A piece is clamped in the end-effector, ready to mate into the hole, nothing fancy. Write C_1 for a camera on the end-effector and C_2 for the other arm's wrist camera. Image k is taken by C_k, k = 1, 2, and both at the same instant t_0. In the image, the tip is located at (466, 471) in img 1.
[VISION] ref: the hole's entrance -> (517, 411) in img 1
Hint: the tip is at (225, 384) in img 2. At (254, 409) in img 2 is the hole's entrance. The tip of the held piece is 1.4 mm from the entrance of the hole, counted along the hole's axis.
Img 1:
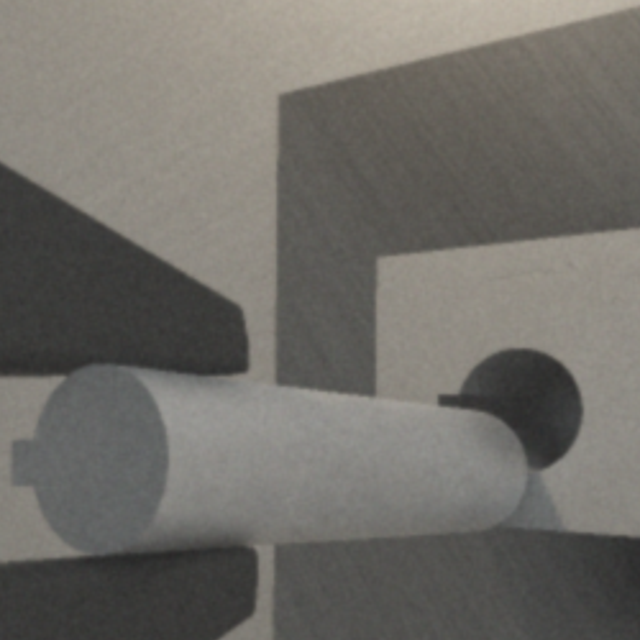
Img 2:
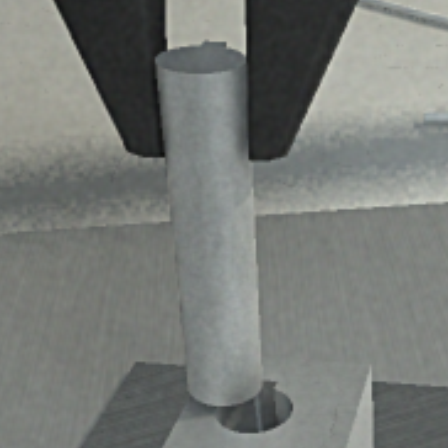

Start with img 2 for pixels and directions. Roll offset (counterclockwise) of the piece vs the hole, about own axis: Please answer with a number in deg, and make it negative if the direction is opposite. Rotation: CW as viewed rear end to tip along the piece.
3
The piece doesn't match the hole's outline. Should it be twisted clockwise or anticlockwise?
clockwise
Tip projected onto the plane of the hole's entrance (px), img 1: (471, 470)
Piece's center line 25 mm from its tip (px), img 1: (353, 467)
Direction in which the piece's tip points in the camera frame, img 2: [-0.04, 0.82, 0.58]
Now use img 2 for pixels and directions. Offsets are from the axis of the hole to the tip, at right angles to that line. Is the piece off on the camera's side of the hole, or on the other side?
the other side
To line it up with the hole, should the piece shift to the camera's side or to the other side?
the camera's side
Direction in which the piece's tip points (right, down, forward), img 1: [0.69, 0.04, 0.72]
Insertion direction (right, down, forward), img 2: [0.01, 0.81, 0.58]
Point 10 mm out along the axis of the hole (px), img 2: (249, 364)
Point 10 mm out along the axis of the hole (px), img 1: (479, 410)
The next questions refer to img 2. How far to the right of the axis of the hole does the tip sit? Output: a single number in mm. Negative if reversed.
-4.7
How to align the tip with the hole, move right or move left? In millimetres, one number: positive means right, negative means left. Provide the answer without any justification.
4.7
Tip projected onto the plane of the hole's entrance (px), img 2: (226, 390)
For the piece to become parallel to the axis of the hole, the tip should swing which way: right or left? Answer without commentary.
Right
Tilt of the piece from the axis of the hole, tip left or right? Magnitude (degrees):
3° left
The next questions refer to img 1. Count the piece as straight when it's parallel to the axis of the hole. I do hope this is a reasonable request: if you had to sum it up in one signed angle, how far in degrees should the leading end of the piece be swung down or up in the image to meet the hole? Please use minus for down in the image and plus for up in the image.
+2°
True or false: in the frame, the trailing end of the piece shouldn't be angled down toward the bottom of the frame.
False
